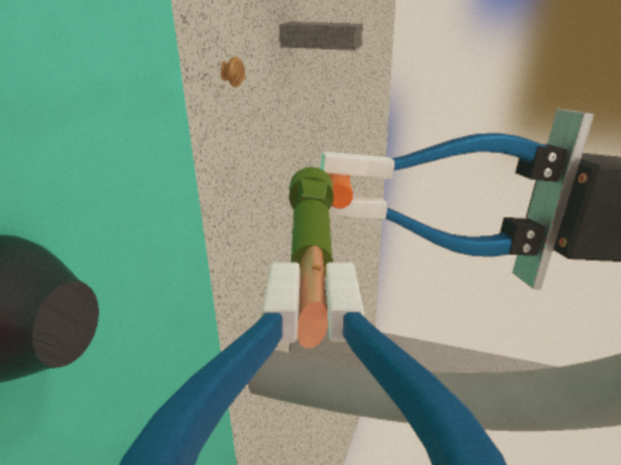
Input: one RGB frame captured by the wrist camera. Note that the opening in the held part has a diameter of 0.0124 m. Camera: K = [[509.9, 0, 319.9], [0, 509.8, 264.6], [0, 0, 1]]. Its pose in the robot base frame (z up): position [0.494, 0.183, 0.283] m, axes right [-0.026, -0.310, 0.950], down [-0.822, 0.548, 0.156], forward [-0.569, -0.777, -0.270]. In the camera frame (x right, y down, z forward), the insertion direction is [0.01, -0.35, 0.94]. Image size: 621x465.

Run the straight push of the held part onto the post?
Not yet. Swing the held part's back end 13° toward the top of the picture, pivoting on its leading end. Move the held part 13.0 mm to the right and 4.8 mm toward the bottom of the picture. Then slide it straight on.
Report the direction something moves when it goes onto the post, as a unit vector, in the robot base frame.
[-0.24, -0.92, -0.30]
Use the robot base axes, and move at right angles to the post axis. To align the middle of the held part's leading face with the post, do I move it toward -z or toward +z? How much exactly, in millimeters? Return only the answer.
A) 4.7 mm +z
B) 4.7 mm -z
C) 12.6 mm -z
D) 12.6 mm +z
D
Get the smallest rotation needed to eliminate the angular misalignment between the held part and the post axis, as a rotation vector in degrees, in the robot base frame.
[-1, 4, -13]
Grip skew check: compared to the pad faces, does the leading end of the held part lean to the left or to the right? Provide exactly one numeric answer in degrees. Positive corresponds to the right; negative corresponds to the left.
0
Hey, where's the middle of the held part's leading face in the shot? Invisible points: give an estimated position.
(311, 186)
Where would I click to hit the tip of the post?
(340, 196)
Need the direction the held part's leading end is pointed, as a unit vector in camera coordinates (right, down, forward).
[-0.02, -0.56, 0.83]
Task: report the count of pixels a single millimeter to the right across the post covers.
2.2
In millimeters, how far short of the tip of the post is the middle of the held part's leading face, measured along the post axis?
Unclear from nearly end-on: roughly 0 to 10 mm. A side view would help.
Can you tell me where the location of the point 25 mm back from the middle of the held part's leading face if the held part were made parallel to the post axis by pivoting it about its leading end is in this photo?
(309, 199)
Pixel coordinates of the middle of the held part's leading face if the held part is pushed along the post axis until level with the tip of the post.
(311, 185)
